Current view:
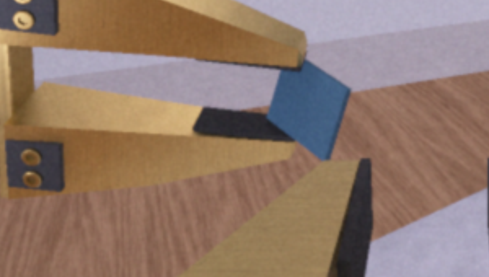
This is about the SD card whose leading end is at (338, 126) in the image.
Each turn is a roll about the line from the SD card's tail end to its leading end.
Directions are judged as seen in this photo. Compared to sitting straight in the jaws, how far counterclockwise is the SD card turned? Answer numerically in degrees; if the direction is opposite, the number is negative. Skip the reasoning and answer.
-15
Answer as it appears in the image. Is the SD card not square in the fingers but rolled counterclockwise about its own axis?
No
